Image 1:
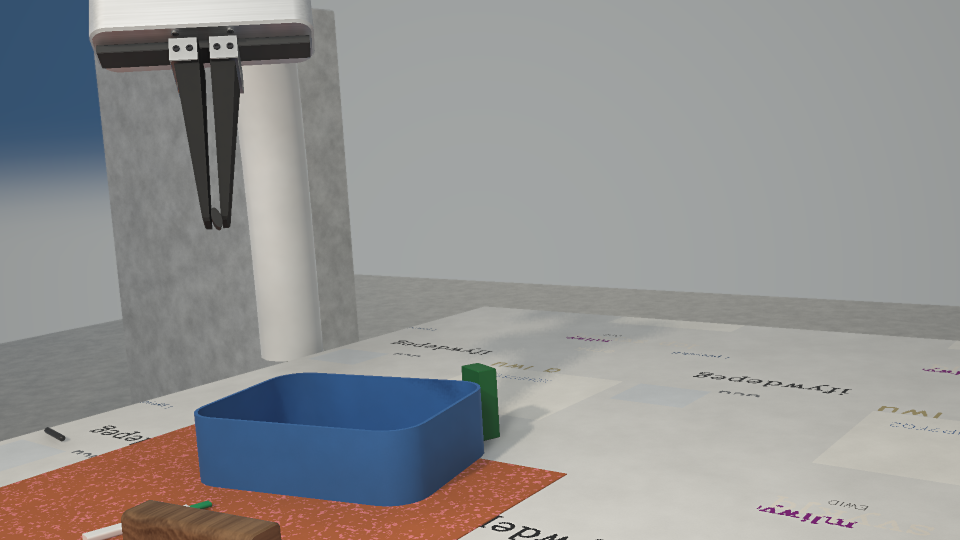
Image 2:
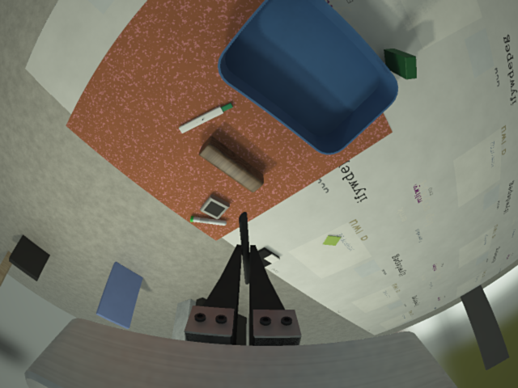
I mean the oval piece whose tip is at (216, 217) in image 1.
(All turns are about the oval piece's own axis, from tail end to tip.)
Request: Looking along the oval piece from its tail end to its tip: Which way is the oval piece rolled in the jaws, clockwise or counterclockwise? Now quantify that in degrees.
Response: clockwise, 15°

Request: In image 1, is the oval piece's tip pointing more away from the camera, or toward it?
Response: toward
